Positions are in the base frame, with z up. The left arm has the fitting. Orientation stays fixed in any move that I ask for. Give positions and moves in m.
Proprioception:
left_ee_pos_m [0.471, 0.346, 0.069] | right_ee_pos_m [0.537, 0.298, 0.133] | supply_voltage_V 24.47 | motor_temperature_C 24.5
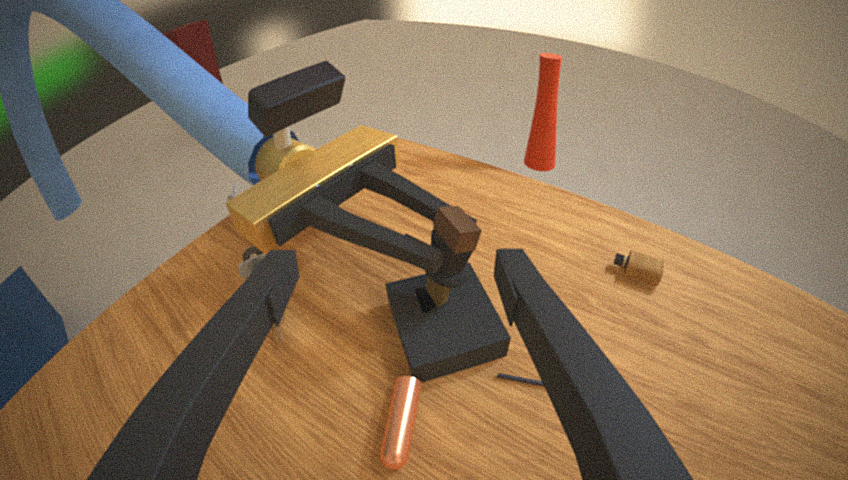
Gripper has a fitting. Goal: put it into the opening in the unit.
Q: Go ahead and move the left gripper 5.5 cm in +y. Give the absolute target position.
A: [0.471, 0.401, 0.069]

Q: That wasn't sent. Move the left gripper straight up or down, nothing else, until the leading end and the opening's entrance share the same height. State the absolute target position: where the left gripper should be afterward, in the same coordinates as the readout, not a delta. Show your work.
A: Now at [0.471, 0.346, 0.069]
Move by [0.000, 0.000, -0.002]
x: 0.471 + 0.000 = 0.471
y: 0.346 + 0.000 = 0.346
z: 0.069 - 0.002 = 0.067
Final answer: [0.471, 0.346, 0.067]
